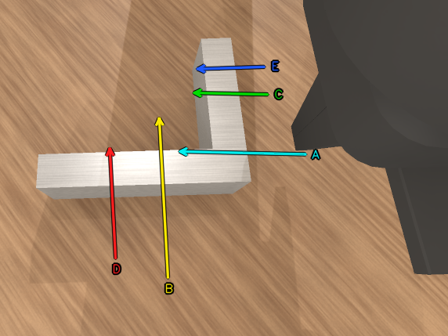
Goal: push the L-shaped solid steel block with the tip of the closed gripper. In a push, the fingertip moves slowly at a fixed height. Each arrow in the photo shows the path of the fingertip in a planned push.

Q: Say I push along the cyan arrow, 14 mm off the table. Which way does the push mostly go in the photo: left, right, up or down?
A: left

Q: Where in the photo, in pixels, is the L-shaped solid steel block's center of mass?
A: (171, 147)

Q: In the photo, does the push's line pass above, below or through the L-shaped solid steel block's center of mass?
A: Through it

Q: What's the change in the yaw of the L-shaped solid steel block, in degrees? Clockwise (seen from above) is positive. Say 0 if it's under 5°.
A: 0
